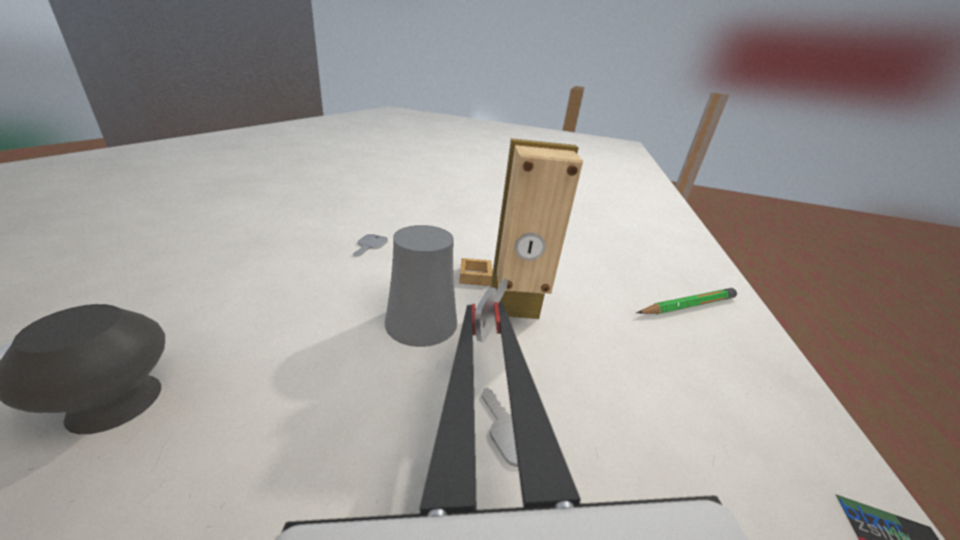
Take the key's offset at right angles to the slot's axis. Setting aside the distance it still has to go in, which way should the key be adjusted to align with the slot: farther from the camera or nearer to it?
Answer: Nearer
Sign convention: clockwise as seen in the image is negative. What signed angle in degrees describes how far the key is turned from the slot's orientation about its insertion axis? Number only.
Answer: 8
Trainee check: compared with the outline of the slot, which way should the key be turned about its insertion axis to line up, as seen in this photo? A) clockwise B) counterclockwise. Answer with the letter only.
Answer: A
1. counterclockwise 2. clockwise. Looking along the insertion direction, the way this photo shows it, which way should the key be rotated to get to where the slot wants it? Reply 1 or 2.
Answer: 2
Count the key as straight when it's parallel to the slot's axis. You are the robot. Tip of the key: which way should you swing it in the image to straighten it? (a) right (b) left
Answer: b
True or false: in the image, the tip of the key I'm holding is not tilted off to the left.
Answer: True
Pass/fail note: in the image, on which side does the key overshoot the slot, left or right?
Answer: Left
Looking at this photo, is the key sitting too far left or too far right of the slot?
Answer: It's sitting too far left.
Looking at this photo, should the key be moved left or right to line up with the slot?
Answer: It should be moved right.
